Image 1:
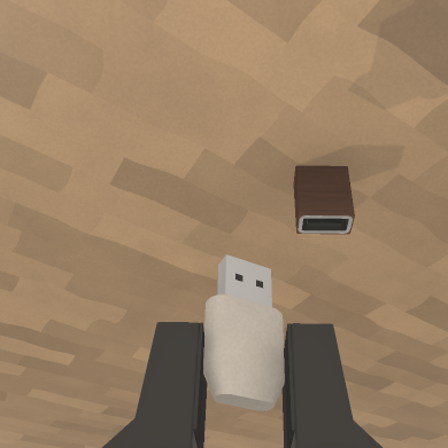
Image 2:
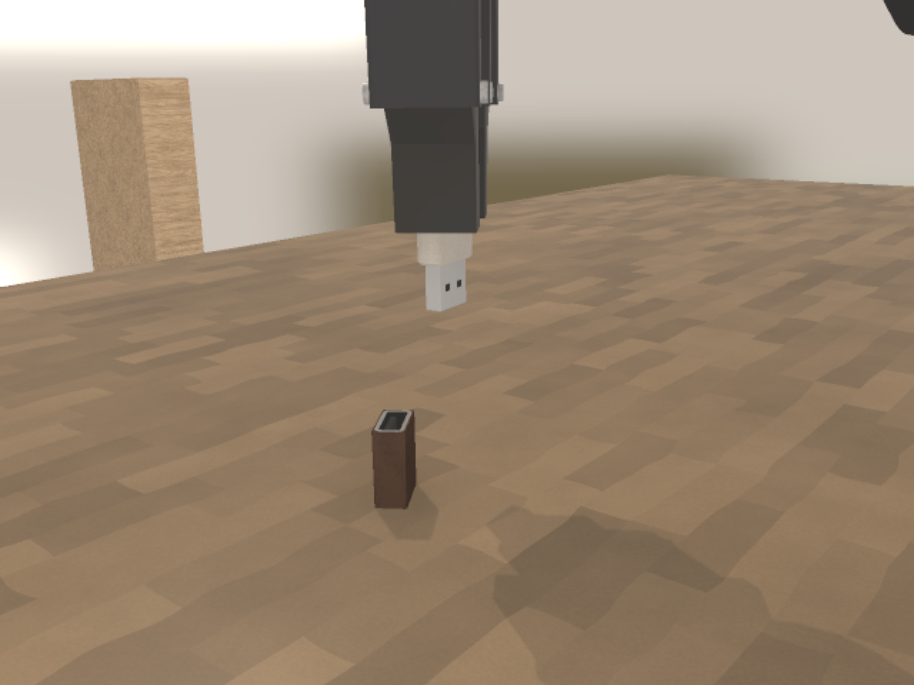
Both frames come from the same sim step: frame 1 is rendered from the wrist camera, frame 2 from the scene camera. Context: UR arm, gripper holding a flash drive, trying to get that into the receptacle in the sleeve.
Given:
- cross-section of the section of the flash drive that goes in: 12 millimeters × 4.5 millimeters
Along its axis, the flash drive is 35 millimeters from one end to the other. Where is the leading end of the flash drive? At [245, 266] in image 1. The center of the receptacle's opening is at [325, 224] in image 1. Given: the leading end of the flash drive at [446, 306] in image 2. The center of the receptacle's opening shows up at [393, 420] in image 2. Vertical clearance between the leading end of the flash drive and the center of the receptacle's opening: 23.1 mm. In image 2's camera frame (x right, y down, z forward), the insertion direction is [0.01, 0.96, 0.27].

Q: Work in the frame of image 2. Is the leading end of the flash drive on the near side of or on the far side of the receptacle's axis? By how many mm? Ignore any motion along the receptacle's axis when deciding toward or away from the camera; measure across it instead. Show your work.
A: Image 2: tip at [446, 306], receptacle at [393, 420]
Image 1: tip at [245, 266], receptacle at [325, 224]
Let g be the gap along the axis, d the offset away from image 2's camera, and s the offset to the right in image 2
s ≈ 13.8 mm
In image 2 it looks 28.6 mm out along the axis: 0.94 g + 0.35 d - 0.01 s = 28.6
In image 1 it looks -19.7 mm across the axis (right is positive): -1.0 d + 0.05 s = -19.7
Solving: g = 23.0 mm, d = 20.4 mm
So: 20.4 mm to the far side
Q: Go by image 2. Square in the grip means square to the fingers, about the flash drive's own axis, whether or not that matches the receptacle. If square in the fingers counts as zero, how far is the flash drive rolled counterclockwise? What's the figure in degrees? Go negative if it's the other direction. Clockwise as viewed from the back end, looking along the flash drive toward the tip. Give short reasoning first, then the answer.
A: Across its tip, its midline runs from [439, 305] to [453, 307]
Square in the fingers, that would run from [437, 306] to [455, 306]
So it's rolled about 27° clockwise
So: -27
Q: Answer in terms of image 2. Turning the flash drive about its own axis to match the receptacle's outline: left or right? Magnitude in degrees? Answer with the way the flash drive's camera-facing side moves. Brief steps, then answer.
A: Across its tip, its midline runs from [439, 305] to [453, 307]
Matched to the receptacle, that would run from [437, 306] to [455, 306]
So it's rolled about 27° left
So: 27° right
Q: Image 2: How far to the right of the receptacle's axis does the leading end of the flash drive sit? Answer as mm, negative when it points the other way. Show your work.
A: Tip at [446, 306], receptacle at [393, 420]
Gap along the axis ≈ 23.1 mm
Pushed straight in, it lands at [447, 391]
Its miss has a component of 55.0 px right
Scale that way ≈ 3.98 px/mm
Offset = 55.0 / 3.98 = 13.8 mm
So: 13.8
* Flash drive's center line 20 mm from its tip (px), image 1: [244, 339]
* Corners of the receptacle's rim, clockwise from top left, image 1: [303, 218], [349, 218], [346, 231], [301, 230]
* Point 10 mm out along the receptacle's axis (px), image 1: [327, 252]
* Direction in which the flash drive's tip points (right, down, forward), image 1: [0.00, -0.84, 0.54]
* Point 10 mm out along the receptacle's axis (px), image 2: [392, 381]
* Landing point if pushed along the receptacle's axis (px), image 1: [245, 196]
